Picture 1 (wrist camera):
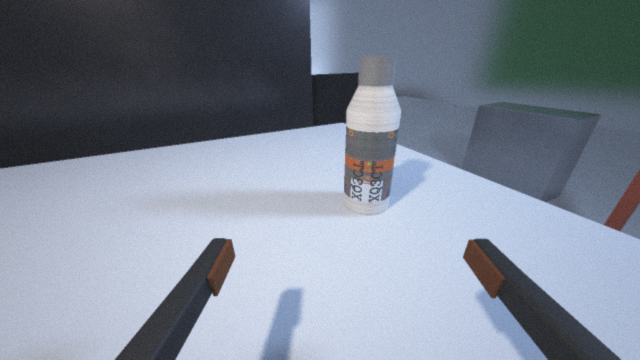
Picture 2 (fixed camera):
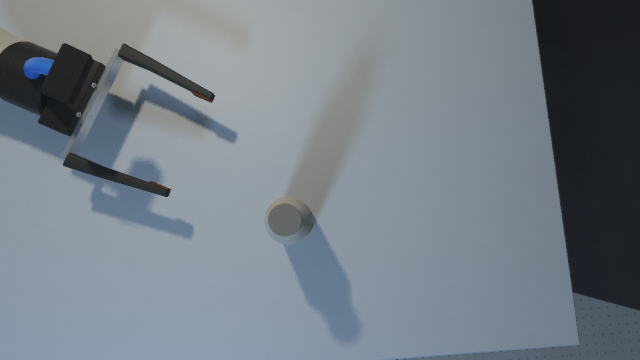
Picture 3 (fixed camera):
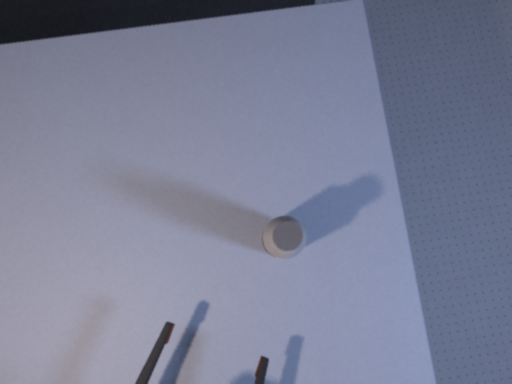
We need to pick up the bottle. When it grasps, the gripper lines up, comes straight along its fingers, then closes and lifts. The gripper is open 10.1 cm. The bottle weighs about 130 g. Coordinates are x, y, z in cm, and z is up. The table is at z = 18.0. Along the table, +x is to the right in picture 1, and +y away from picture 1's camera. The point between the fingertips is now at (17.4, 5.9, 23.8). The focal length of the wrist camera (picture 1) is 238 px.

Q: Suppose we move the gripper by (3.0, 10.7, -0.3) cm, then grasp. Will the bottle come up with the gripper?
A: No.

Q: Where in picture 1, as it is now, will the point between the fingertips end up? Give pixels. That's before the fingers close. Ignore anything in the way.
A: (370, 161)

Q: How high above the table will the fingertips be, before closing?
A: 5.5 cm

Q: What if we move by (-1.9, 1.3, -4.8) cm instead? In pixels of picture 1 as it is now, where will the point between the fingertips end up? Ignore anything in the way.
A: (309, 295)

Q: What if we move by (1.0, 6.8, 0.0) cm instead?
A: (351, 178)

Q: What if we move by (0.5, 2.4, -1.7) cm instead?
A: (350, 241)

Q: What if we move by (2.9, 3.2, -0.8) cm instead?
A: (392, 218)

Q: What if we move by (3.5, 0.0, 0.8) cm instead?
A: (432, 232)

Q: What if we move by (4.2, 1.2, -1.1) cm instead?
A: (429, 246)

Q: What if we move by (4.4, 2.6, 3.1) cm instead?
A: (437, 157)
